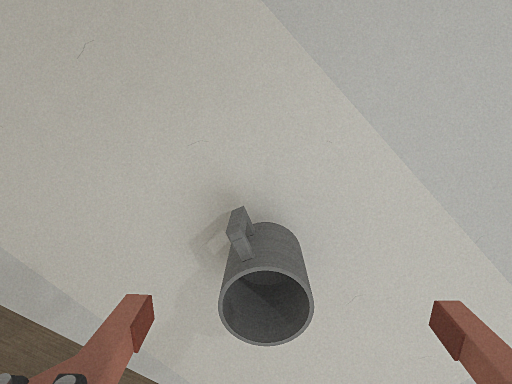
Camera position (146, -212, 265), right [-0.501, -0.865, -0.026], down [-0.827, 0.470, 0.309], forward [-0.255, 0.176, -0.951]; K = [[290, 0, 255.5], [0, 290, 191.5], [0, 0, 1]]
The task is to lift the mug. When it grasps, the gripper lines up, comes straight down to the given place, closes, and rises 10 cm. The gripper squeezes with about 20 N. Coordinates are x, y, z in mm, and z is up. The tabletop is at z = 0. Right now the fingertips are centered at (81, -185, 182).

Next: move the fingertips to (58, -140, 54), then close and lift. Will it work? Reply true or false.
true

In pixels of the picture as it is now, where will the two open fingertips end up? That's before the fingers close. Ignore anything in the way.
(183, 241) and (299, 243)

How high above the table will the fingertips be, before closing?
54 mm

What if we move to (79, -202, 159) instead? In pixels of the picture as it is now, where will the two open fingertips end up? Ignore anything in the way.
(209, 255) and (441, 259)

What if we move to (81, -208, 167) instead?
(214, 256) and (467, 260)
